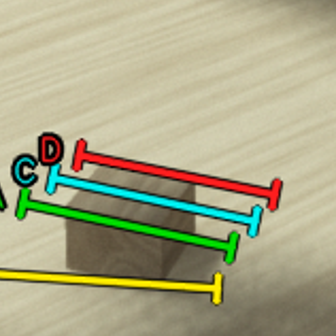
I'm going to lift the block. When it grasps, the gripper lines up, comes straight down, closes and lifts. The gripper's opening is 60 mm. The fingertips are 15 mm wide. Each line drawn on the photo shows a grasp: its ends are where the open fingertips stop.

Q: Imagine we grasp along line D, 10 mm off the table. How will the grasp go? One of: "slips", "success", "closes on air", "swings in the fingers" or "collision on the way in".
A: closes on air
